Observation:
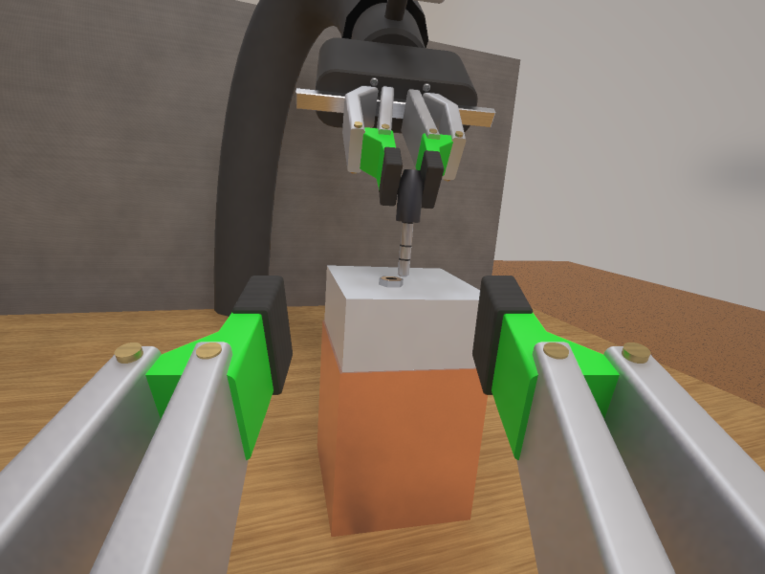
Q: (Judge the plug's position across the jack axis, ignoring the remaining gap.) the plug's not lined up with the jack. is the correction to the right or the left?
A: to the left
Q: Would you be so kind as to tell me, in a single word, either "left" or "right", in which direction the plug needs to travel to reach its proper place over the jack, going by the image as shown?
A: left
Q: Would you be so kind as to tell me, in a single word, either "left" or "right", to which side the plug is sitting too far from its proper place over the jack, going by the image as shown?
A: right
